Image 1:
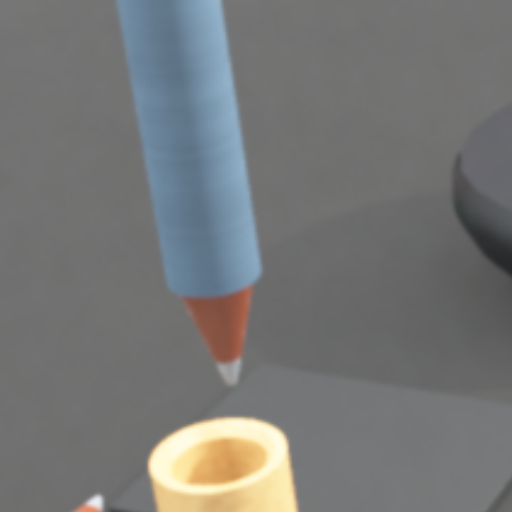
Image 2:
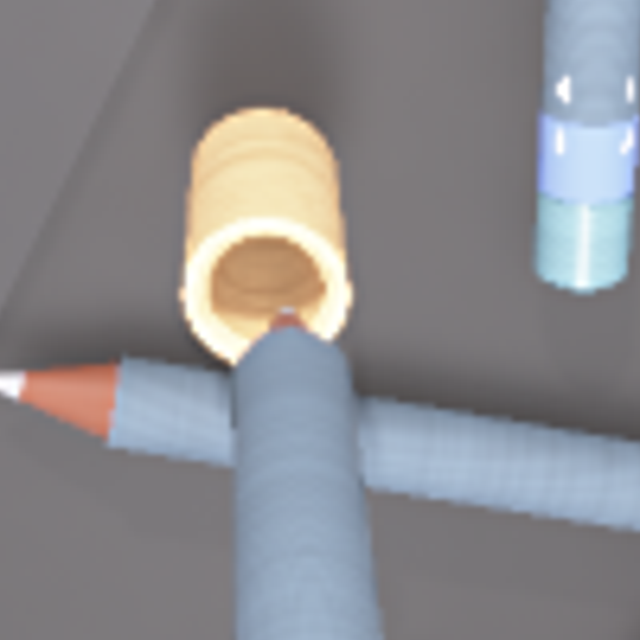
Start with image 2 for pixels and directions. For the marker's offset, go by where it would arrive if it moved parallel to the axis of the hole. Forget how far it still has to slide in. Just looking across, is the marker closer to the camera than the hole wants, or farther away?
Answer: closer
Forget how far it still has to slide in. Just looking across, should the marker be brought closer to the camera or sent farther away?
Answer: farther away
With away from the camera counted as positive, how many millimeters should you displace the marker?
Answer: 4.5 mm
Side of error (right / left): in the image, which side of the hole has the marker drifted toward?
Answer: Right
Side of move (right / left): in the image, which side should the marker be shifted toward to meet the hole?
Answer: Left
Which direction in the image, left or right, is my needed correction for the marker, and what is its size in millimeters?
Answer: Left, 2.7 mm
